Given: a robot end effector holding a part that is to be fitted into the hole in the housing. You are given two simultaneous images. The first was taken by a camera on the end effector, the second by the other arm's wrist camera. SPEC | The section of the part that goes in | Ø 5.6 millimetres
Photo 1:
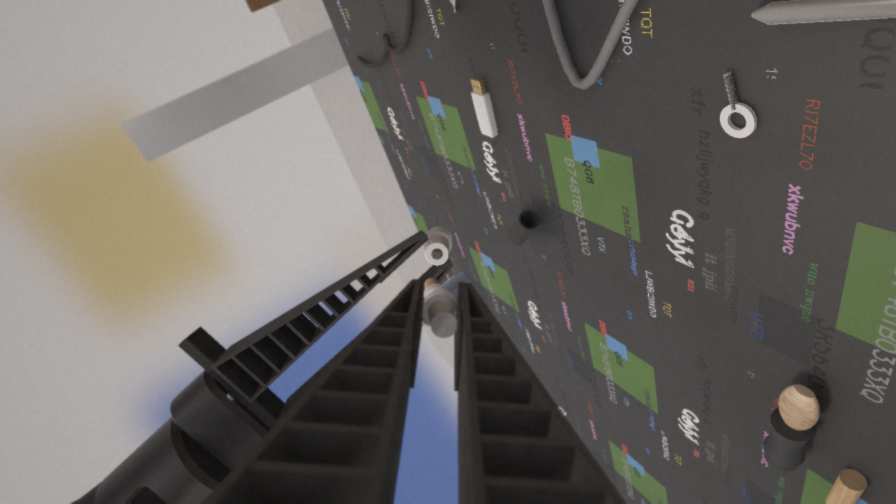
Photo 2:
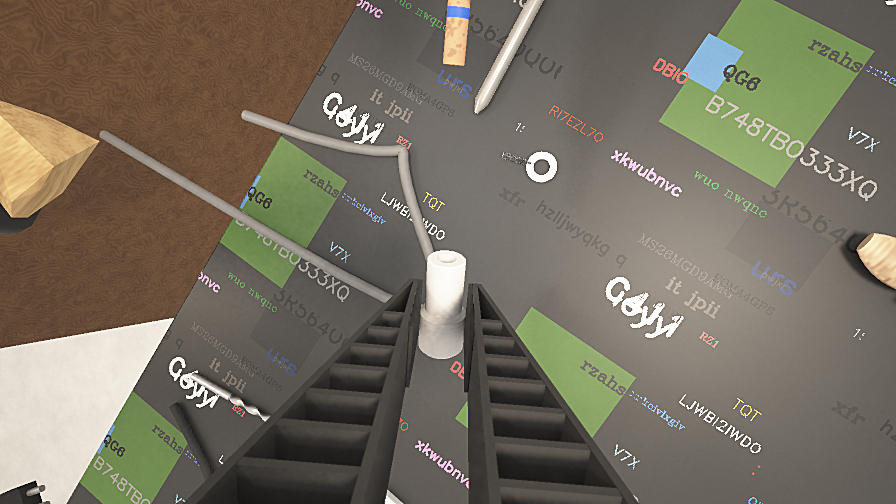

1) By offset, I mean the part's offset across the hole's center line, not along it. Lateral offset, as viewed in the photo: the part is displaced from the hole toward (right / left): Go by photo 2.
Left
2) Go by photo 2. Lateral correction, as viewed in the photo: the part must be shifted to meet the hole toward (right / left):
Right
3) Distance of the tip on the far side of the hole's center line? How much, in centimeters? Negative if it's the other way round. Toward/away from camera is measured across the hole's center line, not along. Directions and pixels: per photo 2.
+0.1
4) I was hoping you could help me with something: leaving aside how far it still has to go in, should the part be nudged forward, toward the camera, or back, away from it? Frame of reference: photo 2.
forward
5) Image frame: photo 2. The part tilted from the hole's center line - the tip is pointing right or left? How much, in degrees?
1° left
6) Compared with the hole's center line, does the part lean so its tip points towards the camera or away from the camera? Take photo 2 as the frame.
Towards
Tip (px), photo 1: (431, 284)
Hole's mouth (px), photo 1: (437, 254)
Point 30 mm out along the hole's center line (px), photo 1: (434, 271)
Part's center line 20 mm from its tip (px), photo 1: (435, 298)
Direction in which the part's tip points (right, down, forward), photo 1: [-0.10, -0.17, 0.98]
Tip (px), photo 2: (453, 64)
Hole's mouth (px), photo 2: (446, 258)
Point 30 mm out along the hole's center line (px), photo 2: (453, 162)
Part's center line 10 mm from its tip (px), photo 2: (457, 22)
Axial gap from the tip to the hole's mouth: 5.5 cm
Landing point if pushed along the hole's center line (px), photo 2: (440, 256)
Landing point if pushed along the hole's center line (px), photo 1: (436, 249)
